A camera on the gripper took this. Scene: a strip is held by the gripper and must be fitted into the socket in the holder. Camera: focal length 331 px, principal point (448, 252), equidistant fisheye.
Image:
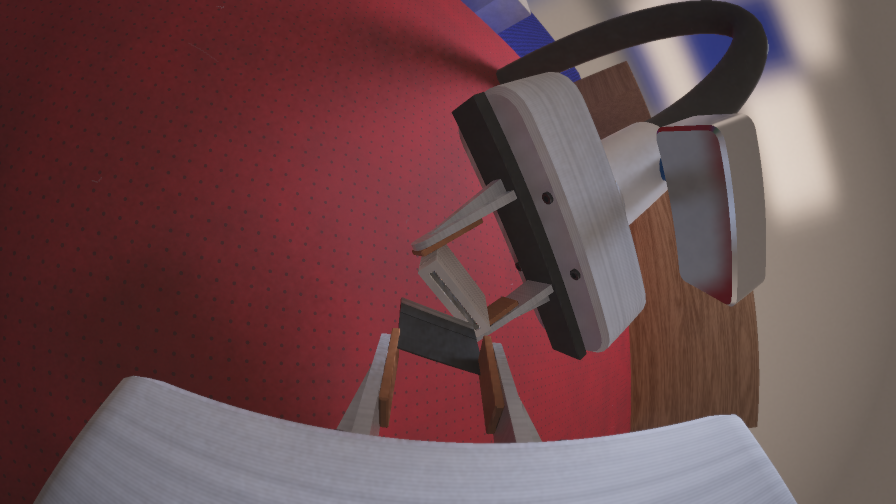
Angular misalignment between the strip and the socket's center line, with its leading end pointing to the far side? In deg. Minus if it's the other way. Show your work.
If it were straight, the strip would be seen about 32° from end-on
It's seen about 31° from end-on
Its rear end leans 32 - 31 = 1° to the near side, so its leading end points to the far side
So: 1
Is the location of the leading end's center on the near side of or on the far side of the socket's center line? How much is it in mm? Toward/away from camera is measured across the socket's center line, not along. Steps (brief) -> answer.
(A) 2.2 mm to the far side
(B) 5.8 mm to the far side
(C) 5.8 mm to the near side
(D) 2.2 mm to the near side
Leading end at (437, 311), socket at (455, 302)
Gap along the axis ≈ 3.3 mm
Pushed straight in, it lands at (438, 307)
Its miss has a component of 5.1 px to the far side
Scale that way ≈ 2.37 px/mm
Offset = 5.1 / 2.37 = 2.2 mm
So: A
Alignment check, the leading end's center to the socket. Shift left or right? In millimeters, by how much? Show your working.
Leading end at (437, 311), socket at (455, 302)
Gap along the axis ≈ 3.3 mm
Pushed straight in, it lands at (438, 307)
Its miss has a component of 17.7 px left
Scale that way ≈ 2.78 px/mm
Offset = 17.7 / 2.78 = 6.4 mm
So: 6.4 mm right
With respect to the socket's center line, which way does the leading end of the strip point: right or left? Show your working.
Leading end at (437, 311)
20 mm back along its center line: (441, 345)
If it were straight, that would be at (434, 347)
The difference has a component of 6.7 px right
At about 3.32 px/mm, that's 6.7 / 3.32 = 2.0 mm
Its rear end leans asin(2.0 / 20) = 6° that way, so its leading end points left
So: Left
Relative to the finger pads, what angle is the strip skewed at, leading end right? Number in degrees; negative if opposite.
-3
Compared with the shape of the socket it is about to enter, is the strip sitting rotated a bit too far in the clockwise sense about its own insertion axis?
No
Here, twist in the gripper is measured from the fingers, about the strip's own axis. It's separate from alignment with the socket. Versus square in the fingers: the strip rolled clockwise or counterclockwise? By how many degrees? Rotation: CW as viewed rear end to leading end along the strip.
19° clockwise
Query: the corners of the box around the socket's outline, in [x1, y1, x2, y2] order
[429, 271, 479, 330]
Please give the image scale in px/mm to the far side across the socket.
2.4
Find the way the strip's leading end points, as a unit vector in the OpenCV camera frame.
[-0.08, -0.35, 0.93]
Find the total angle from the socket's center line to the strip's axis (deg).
6
